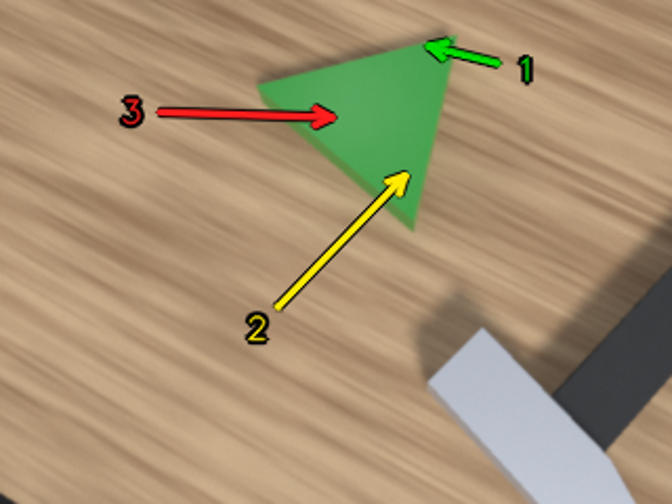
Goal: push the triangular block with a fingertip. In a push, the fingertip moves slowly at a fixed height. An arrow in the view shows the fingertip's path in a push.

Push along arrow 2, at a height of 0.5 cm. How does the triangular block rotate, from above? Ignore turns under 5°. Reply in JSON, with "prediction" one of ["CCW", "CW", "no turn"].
{"prediction": "CCW"}
